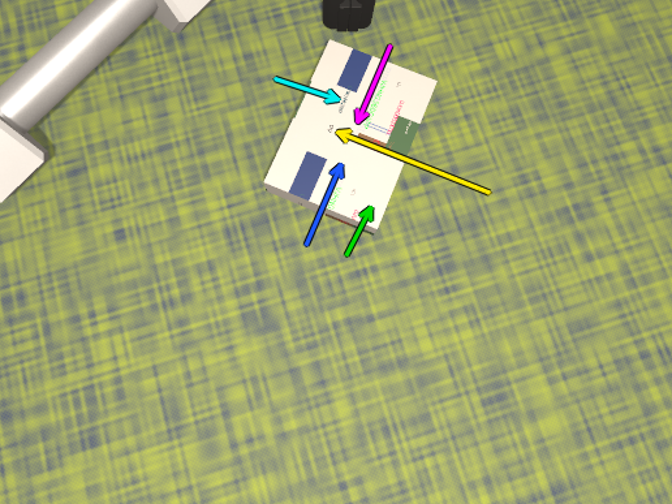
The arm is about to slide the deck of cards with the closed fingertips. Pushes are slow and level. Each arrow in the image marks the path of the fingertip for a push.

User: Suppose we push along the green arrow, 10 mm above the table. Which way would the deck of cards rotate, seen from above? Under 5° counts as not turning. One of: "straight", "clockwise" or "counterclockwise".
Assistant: counterclockwise

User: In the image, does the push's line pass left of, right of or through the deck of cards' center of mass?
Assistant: Right of it

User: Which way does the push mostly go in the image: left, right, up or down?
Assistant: up
